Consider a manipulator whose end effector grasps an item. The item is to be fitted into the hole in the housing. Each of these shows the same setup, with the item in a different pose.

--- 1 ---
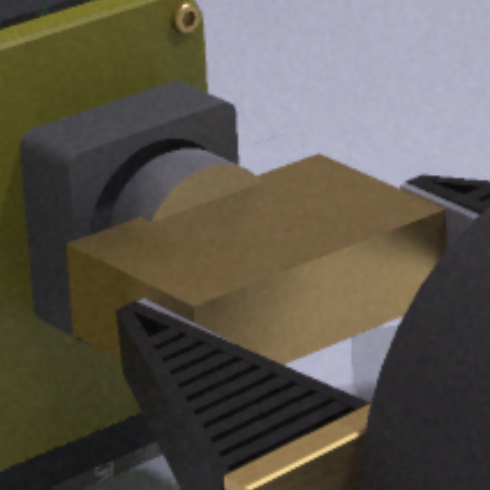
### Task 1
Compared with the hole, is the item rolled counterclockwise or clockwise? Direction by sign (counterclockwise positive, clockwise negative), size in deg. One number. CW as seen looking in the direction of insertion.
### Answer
-1

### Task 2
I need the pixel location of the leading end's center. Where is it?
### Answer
[170, 228]

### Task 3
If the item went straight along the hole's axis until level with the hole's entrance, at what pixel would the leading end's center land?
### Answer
[161, 223]

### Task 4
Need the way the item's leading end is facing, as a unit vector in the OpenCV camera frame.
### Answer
[-0.73, -0.34, 0.59]

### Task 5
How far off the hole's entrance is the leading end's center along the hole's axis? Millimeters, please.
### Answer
3 mm

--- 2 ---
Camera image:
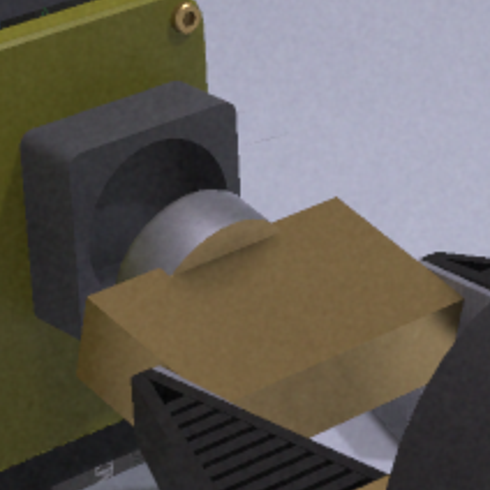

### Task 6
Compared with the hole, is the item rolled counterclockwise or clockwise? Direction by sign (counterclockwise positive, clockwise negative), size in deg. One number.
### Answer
0

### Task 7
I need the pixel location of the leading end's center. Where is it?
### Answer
[179, 259]

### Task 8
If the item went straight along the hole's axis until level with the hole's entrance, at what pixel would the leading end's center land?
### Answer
[138, 239]

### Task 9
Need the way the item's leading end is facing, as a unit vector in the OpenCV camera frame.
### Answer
[-0.71, -0.56, 0.43]

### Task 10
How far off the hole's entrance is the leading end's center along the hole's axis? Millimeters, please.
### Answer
12 mm

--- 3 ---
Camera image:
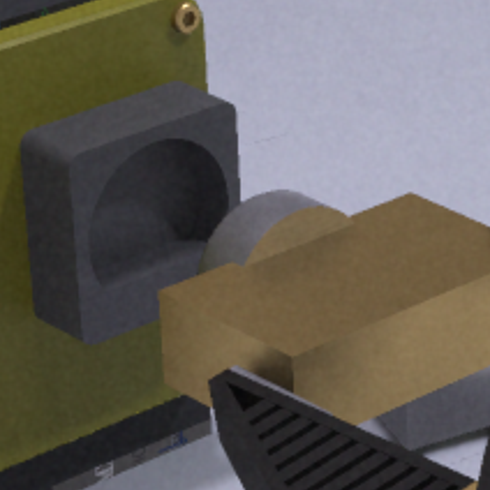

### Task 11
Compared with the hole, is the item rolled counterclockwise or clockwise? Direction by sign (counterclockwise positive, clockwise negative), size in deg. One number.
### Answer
0

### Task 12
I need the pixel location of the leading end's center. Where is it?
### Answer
[260, 270]

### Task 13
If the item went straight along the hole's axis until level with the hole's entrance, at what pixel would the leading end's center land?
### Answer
[160, 223]

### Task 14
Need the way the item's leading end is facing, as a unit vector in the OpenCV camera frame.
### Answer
[-0.73, -0.34, 0.59]

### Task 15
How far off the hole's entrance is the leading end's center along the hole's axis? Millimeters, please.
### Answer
28 mm

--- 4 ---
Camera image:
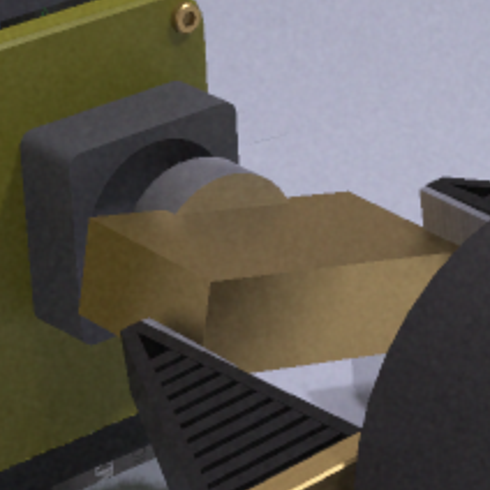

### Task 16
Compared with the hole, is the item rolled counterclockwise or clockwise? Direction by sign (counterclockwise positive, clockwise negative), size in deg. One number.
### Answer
-12

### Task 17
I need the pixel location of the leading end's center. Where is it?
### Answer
[189, 236]

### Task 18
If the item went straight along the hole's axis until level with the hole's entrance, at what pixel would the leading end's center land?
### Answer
[158, 221]

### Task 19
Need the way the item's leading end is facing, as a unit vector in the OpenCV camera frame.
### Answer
[-0.70, -0.35, 0.62]

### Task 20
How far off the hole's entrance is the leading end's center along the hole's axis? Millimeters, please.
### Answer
9 mm

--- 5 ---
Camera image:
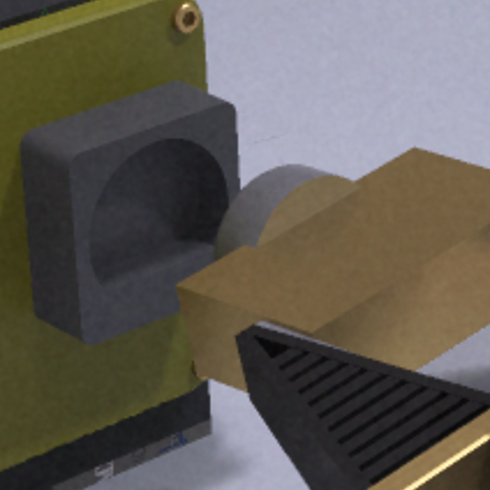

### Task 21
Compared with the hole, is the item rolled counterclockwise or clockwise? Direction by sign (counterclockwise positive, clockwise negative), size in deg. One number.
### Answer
8

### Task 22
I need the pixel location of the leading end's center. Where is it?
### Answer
[276, 247]

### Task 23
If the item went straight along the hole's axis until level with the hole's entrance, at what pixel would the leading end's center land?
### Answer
[183, 204]

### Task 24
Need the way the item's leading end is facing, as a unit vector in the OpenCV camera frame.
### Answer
[-0.75, -0.26, 0.61]

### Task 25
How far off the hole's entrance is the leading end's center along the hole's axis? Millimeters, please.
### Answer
26 mm

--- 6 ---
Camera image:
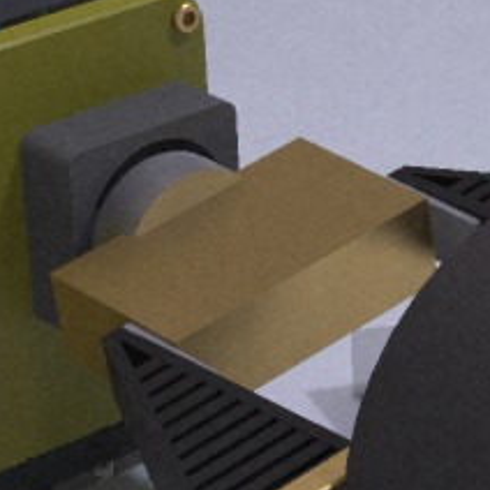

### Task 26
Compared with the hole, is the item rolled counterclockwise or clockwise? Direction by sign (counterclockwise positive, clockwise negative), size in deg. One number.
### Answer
9

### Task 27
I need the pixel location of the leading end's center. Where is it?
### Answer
[157, 229]

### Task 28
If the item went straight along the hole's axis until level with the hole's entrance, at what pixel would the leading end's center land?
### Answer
[150, 226]

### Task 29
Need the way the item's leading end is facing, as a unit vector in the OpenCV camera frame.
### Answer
[-0.73, -0.37, 0.58]

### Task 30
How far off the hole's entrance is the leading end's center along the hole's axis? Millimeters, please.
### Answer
2 mm

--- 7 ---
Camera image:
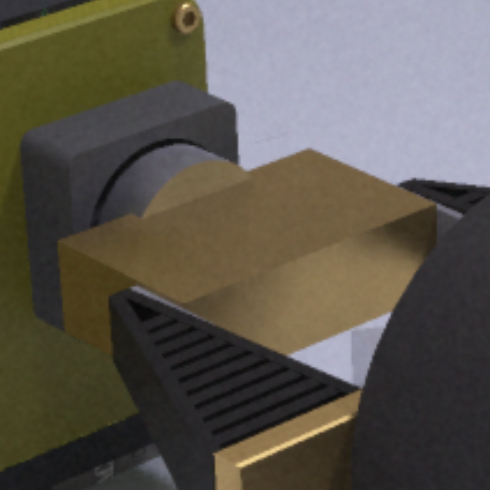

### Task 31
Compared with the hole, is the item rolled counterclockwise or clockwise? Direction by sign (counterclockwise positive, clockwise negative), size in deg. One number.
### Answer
0

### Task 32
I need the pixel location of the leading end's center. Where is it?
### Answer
[161, 223]

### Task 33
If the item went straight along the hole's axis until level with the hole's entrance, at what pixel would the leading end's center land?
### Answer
[159, 223]

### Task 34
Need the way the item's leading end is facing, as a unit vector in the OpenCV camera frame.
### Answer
[-0.73, -0.34, 0.59]

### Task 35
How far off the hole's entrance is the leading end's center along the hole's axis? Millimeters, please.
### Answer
0 mm
